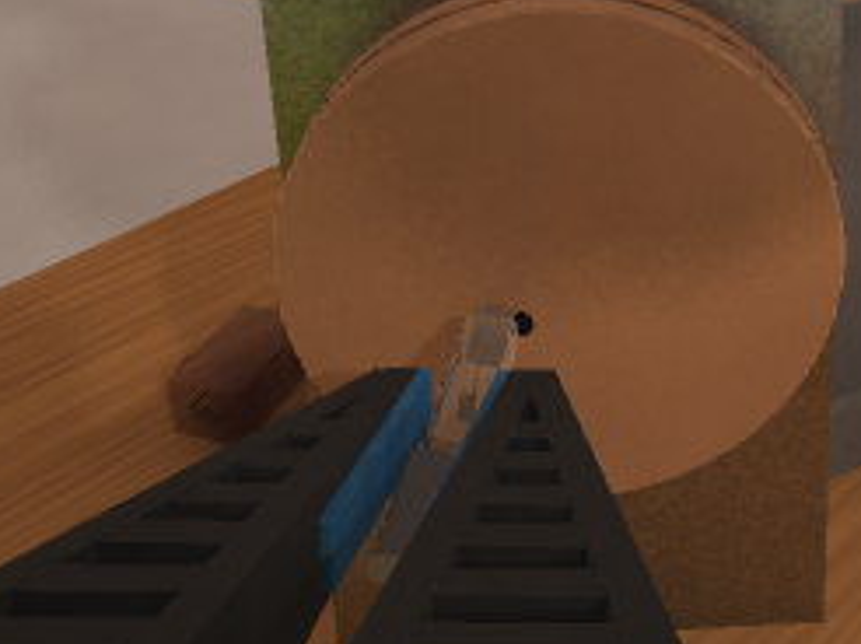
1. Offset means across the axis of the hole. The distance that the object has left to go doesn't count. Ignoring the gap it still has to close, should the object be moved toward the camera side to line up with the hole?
No
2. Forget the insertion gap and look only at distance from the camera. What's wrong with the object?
Too close to the camera.
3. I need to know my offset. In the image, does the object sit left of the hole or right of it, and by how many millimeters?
Left of it, 2.0 mm
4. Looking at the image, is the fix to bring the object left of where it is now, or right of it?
The fix is to bring it right.
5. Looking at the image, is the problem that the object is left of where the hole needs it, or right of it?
It's left of it.
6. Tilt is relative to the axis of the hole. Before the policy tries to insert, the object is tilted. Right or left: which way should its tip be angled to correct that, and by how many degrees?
Left, 5 degrees
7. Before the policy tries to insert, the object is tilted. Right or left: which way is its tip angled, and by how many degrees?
Right, 5 degrees
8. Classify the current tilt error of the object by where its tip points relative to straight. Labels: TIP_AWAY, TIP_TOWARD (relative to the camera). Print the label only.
TIP_AWAY
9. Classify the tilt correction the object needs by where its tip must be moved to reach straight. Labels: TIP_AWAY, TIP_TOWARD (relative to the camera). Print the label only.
TIP_TOWARD
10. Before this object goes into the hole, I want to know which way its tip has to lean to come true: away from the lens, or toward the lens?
Toward the lens
